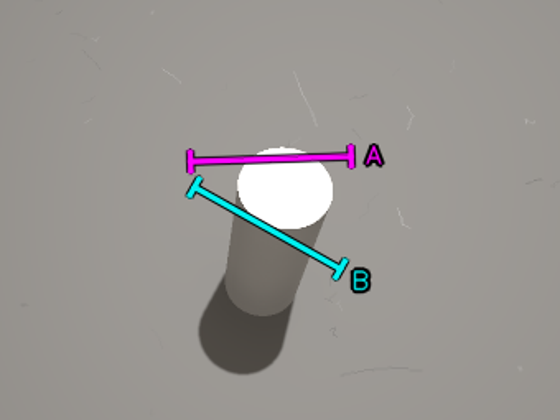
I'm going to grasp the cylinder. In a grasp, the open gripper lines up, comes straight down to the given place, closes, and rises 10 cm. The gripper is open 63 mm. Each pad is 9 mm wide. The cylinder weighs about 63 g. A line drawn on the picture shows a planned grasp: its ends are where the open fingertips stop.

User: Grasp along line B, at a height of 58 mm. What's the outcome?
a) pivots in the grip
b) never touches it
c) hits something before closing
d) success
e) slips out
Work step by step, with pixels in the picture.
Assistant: Open fingertips: [194, 187] and [340, 269]
Way in: clear.
The fingers overlap it by 26 mm from their tips.
Width at the pads: 32 mm
Once gripped, the pads press on it head-on.
Weight: about 63 g
Center of mass: [271, 240], 4 mm horizontally from the middle of where it's gripped
The pads can hold that.
Answer: d
